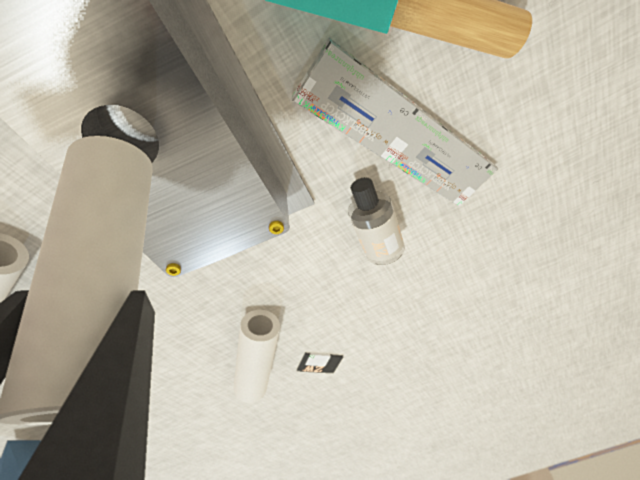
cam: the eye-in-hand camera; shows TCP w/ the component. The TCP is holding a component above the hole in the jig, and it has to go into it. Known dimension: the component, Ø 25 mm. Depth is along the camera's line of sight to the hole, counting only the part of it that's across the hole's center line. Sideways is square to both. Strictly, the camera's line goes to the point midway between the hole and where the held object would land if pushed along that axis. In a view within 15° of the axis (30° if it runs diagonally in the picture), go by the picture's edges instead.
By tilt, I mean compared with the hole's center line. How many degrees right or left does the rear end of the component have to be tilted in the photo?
13.5° left.
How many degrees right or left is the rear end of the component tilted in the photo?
13.5° right.
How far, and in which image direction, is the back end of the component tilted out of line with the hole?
13.5° to the right
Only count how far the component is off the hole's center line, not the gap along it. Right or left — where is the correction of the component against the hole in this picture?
Left
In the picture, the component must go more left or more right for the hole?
More left
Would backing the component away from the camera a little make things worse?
Yes
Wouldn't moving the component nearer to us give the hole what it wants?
Yes
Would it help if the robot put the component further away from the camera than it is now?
No
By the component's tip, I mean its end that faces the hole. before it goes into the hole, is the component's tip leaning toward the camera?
yes
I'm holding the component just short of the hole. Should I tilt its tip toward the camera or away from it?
Away from the camera.
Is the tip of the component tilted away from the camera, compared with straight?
No
